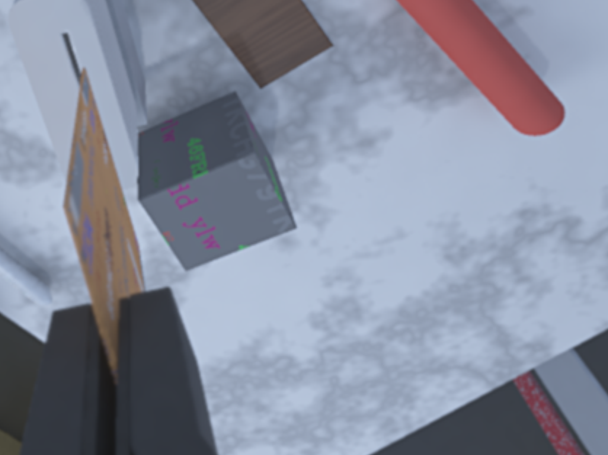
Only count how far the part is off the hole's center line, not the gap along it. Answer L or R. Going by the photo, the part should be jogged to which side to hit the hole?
L

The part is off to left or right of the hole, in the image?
Right

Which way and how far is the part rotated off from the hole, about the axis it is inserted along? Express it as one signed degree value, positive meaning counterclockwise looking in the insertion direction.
+2°

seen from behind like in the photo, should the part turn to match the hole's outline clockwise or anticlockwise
clockwise

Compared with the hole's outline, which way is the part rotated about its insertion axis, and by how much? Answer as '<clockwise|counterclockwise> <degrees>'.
counterclockwise 2

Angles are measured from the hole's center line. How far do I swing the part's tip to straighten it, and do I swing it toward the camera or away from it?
20°, toward the camera

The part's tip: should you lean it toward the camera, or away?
toward
